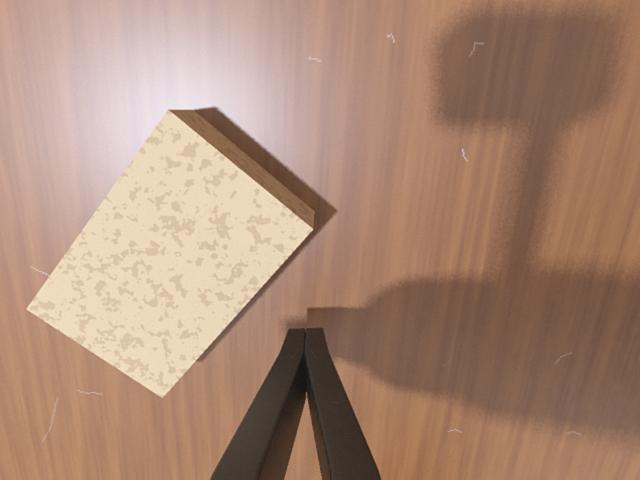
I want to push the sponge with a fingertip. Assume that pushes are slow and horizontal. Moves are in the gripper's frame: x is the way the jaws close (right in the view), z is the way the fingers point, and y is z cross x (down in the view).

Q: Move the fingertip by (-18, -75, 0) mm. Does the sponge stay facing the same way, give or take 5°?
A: No.
